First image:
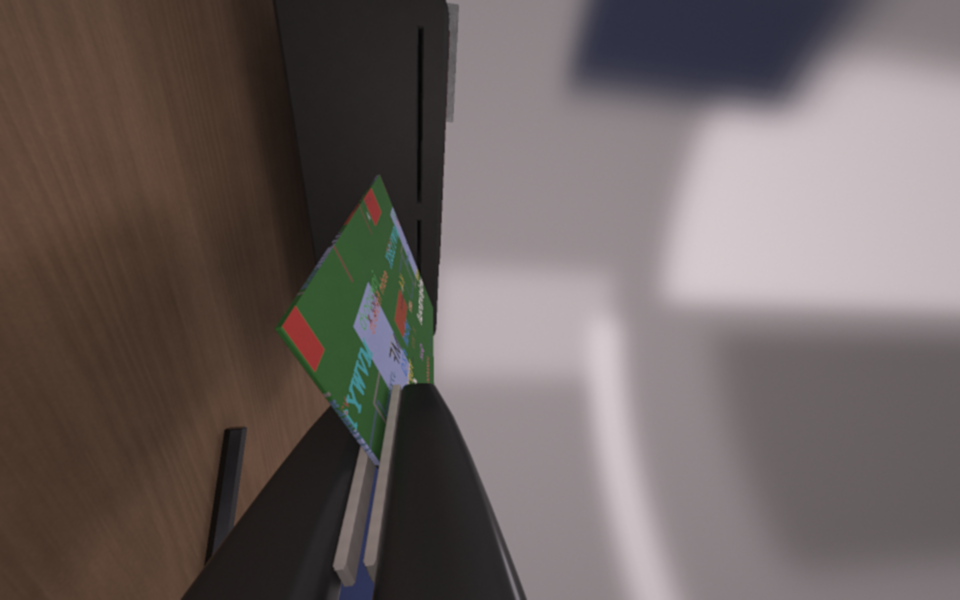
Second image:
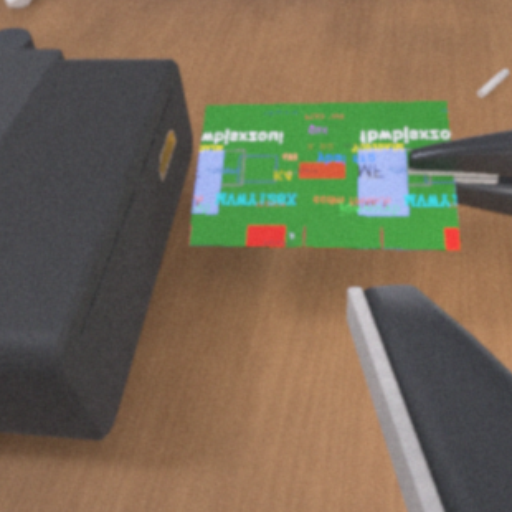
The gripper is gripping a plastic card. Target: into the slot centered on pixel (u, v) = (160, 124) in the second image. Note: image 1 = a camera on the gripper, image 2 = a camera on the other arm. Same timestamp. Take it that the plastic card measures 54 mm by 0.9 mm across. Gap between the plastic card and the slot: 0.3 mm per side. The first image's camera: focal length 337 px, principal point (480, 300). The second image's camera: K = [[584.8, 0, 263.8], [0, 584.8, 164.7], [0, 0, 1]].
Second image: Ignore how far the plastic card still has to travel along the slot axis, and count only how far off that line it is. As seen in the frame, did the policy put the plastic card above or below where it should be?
Below
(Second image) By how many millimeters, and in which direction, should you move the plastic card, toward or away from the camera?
14.8 mm away from the camera
